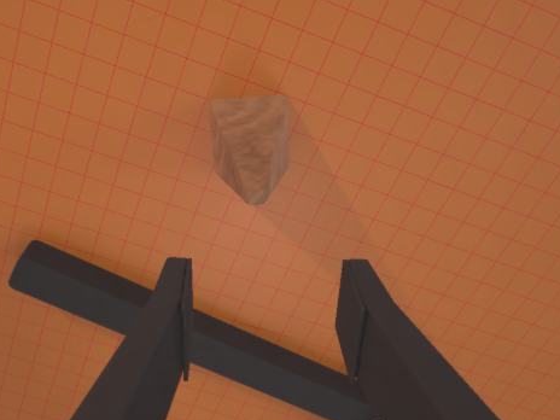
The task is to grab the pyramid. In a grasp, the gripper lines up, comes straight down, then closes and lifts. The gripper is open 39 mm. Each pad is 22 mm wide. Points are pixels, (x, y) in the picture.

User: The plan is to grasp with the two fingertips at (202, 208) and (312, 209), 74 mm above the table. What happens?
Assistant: The fingers miss it, and close on air.
